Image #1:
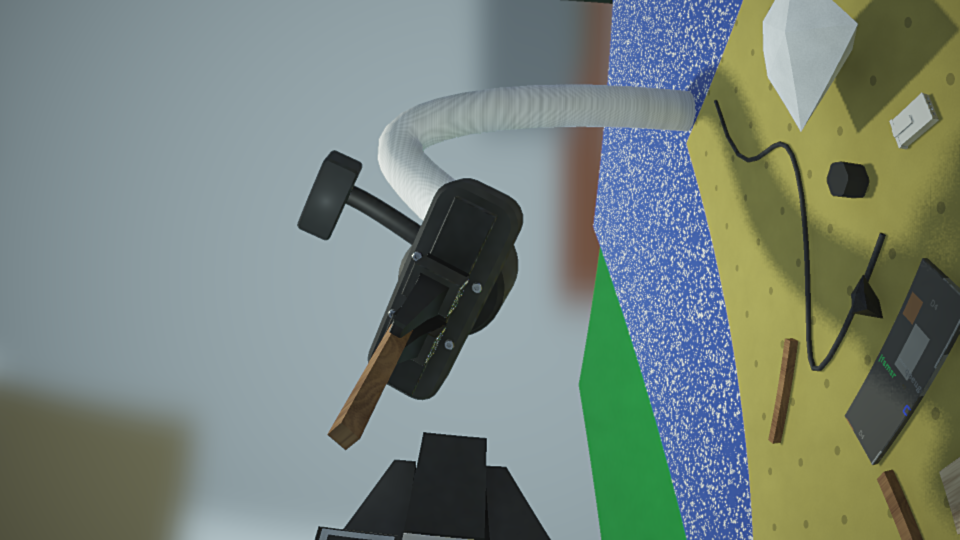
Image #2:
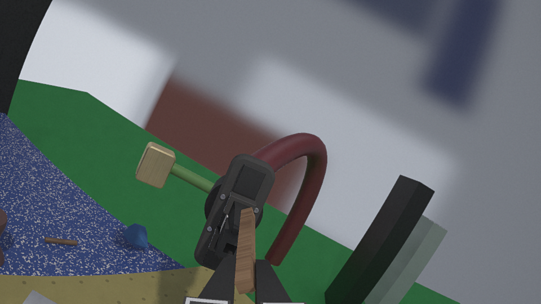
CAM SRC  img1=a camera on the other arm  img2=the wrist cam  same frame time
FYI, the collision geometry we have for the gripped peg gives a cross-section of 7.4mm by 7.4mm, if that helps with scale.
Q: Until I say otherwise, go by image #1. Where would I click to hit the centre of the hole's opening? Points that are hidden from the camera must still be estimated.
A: (453, 458)
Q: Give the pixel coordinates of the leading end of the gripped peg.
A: (343, 436)
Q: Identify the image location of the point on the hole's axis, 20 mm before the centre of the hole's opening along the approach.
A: (457, 417)
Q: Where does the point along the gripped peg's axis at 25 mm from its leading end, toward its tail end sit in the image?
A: (366, 392)
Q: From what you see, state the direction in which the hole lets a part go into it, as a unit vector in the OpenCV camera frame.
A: [-0.03, 0.35, -0.94]
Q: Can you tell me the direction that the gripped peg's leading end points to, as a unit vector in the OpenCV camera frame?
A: [-0.09, 0.33, -0.94]
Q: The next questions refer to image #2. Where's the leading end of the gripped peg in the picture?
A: (248, 213)
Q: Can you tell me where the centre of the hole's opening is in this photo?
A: (230, 249)
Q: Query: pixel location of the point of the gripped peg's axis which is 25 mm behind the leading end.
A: (247, 230)
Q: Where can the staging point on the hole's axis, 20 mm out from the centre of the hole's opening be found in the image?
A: (228, 263)
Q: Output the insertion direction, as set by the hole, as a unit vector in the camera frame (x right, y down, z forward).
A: [-0.06, -0.15, 0.99]
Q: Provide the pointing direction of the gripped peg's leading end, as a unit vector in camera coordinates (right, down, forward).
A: [-0.05, -0.21, 0.98]
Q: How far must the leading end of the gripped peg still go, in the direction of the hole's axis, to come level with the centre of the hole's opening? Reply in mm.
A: 5 mm
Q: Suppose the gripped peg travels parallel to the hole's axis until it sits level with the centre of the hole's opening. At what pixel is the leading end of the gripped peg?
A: (248, 211)
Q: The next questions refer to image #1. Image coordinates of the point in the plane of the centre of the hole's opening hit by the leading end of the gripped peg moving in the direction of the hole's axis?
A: (339, 446)
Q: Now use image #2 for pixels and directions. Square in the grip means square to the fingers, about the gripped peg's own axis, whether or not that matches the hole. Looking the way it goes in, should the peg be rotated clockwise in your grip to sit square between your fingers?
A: Yes
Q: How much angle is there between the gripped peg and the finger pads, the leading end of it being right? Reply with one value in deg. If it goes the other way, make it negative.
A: 0.7
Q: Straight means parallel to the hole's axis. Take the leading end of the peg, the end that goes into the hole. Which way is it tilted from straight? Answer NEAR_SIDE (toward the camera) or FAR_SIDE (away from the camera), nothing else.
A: NEAR_SIDE
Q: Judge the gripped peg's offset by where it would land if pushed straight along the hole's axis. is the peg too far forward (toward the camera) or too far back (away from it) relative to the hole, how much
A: too far forward, 31 mm
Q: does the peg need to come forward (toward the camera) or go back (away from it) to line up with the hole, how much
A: back, 31 mm
